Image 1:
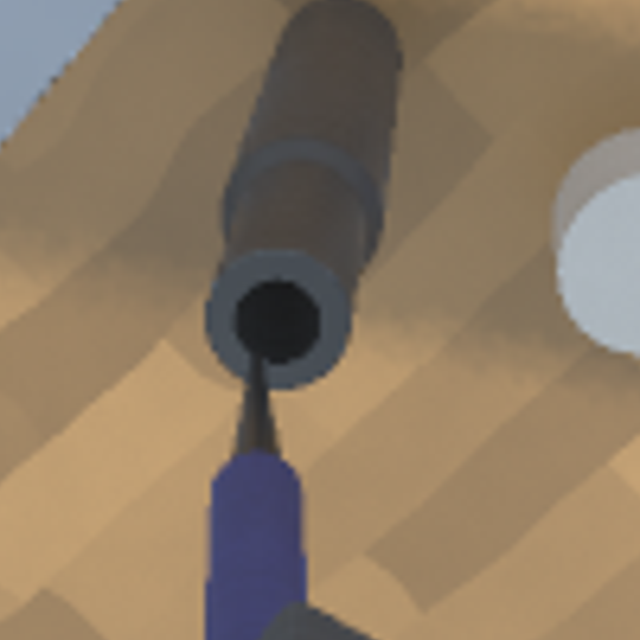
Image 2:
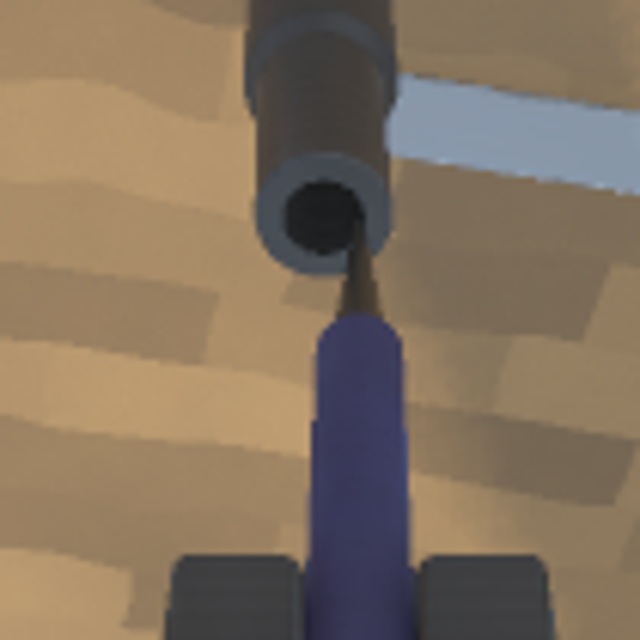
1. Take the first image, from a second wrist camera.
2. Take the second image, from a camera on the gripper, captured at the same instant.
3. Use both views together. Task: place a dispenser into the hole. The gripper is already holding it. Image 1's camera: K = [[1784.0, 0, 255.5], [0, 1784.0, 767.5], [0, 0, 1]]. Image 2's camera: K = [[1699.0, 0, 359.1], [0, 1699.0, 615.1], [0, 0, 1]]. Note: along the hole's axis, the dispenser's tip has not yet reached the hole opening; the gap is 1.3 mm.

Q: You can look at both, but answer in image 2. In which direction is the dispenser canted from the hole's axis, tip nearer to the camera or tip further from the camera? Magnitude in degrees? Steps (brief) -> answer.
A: Tip at [359, 223]
50 mm back along its center line: [359, 449]
If it were straight, that would be at [373, 492]
The difference has a component of 42.2 px nearer to the camera
At about 8.65 px/mm, that's 42.2 / 8.65 = 4.9 mm
Its rear end leans asin(4.9 / 50) = 6° that way, so its tip points further from the camera
=> further, 6 deg
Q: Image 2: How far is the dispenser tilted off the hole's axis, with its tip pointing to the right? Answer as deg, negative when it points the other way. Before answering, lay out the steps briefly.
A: Tip at [359, 223]
50 mm back along its center line: [359, 449]
If it were straight, that would be at [373, 492]
The difference has a component of 12.5 px to the left
At about 10.85 px/mm, that's 12.5 / 10.85 = 1.2 mm
Its rear end leans asin(1.2 / 50) = 1° that way, so its tip points to the right
=> 1
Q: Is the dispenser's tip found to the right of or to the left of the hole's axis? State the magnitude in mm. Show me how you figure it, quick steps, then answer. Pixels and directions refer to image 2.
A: Tip at [359, 223], hole at [323, 218]
Gap along the axis ≈ 1.3 mm
Pushed straight in, it lands at [359, 217]
Its miss has a component of 35.3 px to the right
Scale that way ≈ 8.67 px/mm
Offset = 35.3 / 8.67 = 4.1 mm
=> right, 4.1 mm
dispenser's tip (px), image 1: [256, 356]
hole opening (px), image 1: [277, 322]
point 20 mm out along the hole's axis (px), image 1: [260, 396]
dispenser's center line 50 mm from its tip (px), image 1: [256, 594]
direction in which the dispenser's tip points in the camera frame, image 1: [0.00, -0.60, 0.80]
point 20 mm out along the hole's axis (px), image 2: [325, 312]
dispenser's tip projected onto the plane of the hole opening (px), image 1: [257, 352]
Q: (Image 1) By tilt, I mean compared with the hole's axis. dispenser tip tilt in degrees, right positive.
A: -6
